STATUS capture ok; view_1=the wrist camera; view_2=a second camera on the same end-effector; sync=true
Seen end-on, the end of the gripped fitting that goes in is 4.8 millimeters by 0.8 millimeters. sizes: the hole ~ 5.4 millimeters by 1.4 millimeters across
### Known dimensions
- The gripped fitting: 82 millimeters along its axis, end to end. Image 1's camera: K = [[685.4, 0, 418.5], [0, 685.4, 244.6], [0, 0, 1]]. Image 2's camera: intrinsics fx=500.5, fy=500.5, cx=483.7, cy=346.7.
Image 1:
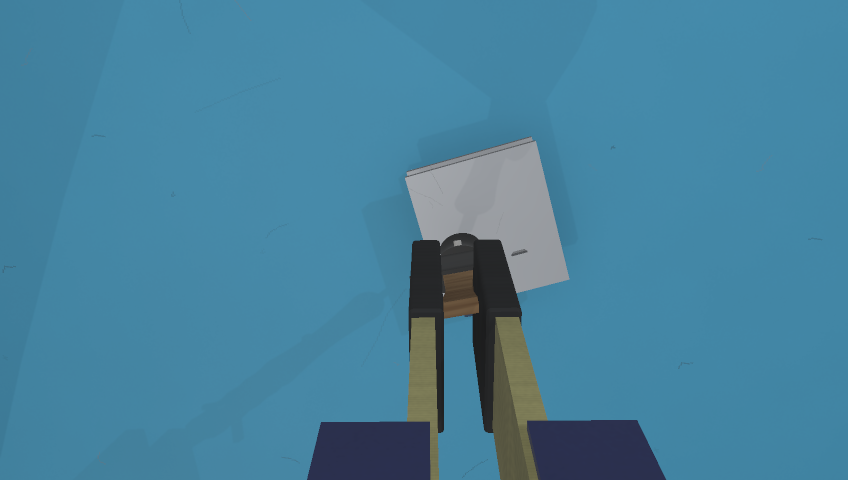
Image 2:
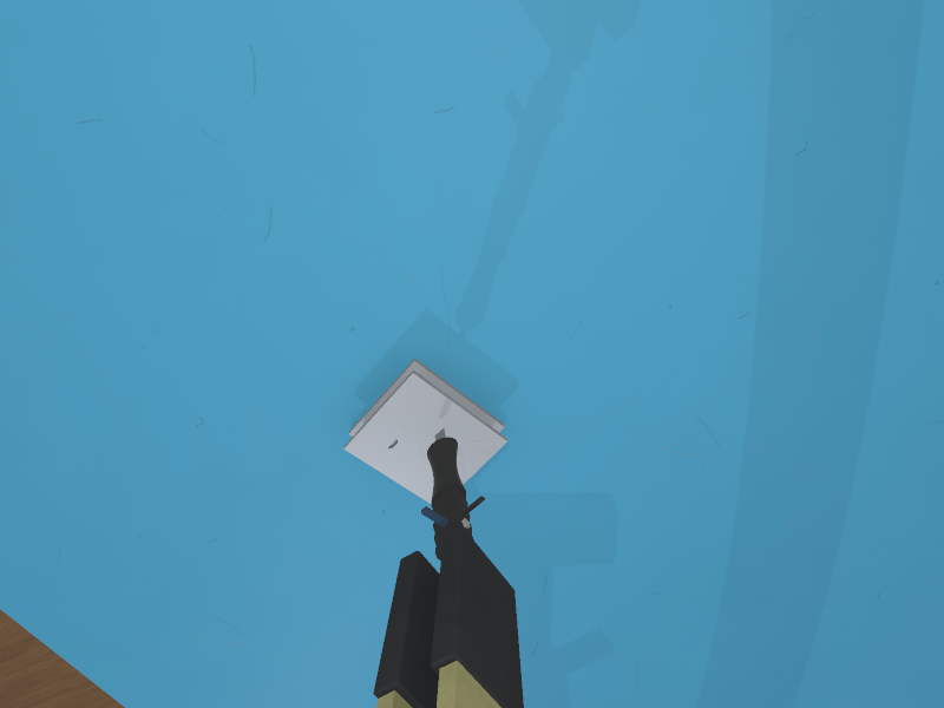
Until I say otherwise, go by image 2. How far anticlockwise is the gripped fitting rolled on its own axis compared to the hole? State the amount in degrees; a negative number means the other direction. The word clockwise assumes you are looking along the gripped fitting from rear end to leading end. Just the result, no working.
-4.7

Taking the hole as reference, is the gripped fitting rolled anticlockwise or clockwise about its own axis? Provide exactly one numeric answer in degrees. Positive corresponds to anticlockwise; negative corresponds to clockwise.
-4.7

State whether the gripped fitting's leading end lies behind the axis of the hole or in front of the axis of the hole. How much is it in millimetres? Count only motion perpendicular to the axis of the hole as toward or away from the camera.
In front, 9.2 mm

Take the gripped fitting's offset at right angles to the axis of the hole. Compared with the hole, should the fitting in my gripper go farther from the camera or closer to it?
It should go farther from the camera.

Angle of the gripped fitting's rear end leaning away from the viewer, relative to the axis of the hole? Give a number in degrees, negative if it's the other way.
3.9

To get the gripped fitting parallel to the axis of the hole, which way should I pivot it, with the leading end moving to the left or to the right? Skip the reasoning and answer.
Right
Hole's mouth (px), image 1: (519, 252)
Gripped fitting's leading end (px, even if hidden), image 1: (460, 243)
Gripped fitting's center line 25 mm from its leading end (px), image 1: (460, 257)
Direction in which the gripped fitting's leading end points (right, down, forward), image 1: [0.06, -0.16, 0.99]
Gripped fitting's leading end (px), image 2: (440, 432)
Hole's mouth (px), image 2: (393, 444)
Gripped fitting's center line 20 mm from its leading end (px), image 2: (444, 468)
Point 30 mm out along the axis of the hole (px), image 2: (384, 497)
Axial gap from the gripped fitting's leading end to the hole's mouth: 3.3 mm
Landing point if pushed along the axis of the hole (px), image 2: (440, 427)
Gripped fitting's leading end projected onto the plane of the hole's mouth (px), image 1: (460, 240)
